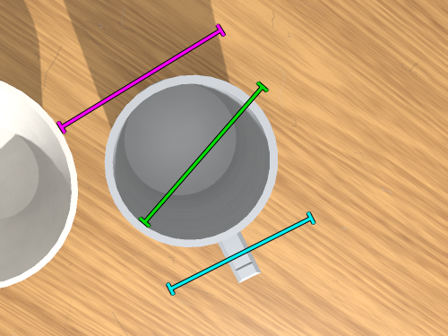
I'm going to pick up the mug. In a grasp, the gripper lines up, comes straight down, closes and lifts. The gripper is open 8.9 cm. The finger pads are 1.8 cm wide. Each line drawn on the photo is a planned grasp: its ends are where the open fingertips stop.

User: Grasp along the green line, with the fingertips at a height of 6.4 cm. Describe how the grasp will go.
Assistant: It's held firmly, and lifts cleanly.
